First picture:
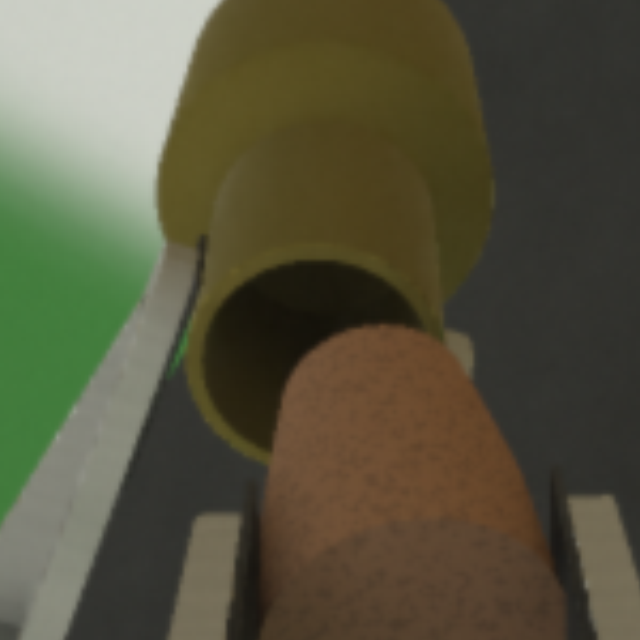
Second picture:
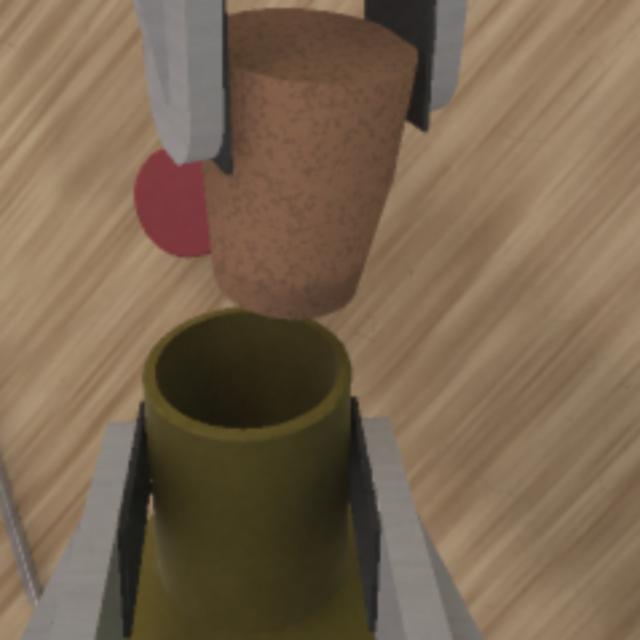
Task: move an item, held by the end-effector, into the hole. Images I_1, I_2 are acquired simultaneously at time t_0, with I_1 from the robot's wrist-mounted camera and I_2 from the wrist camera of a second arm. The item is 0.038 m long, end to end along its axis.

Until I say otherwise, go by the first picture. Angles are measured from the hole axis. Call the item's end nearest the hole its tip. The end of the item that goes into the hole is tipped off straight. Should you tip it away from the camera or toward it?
away
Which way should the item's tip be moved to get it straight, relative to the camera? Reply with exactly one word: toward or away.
away
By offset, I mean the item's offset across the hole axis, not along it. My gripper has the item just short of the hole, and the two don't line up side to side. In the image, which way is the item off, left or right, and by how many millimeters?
Right, 7.4 mm
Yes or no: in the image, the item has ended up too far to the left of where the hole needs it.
No
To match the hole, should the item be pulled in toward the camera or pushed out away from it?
Pushed out
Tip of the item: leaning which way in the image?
Left
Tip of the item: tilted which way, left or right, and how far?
5° to the left
